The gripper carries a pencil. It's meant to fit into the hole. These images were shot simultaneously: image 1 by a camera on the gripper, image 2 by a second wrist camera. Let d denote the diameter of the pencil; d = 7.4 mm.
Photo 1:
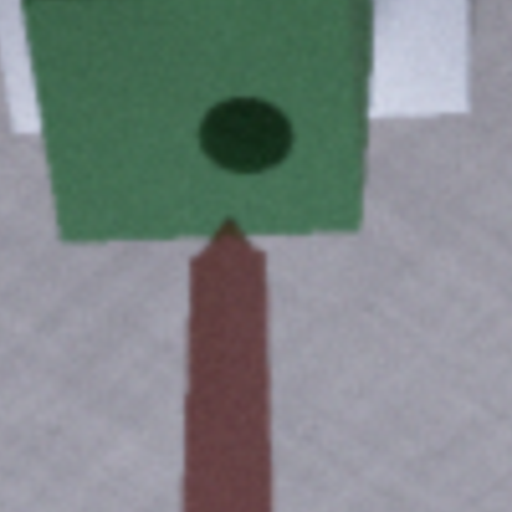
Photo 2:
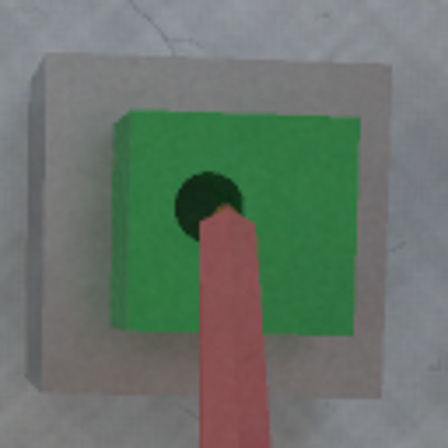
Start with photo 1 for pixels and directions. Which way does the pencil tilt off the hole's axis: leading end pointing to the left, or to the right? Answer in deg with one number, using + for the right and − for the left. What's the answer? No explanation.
-2
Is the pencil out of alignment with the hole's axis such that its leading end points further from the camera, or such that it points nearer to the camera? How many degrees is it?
further, 20°
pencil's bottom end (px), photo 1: [229, 221]
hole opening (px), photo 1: [245, 136]
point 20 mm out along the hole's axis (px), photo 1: [230, 285]
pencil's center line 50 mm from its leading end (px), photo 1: [228, 466]
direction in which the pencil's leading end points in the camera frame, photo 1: [0.06, -0.58, 0.81]
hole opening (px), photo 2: [209, 207]
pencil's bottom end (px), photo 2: [225, 205]
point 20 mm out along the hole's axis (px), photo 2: [228, 202]
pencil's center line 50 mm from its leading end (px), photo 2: [231, 353]
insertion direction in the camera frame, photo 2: [-0.12, -0.14, 0.98]
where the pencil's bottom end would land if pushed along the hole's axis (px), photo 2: [214, 208]
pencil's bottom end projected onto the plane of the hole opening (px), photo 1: [238, 136]
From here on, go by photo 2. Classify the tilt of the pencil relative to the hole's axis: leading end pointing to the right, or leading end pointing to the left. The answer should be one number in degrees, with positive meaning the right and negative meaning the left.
+6
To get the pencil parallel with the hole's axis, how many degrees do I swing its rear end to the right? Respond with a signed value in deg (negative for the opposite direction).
+6
